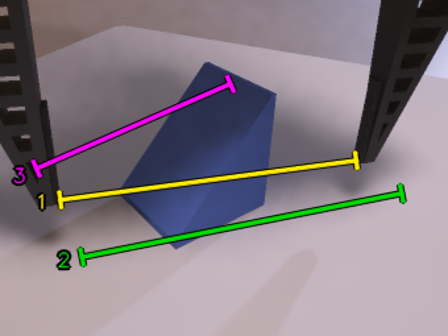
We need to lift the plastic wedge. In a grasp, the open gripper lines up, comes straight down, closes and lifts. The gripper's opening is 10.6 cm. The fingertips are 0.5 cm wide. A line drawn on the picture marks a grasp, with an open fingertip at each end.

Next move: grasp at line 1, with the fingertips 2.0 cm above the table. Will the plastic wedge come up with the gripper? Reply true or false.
false
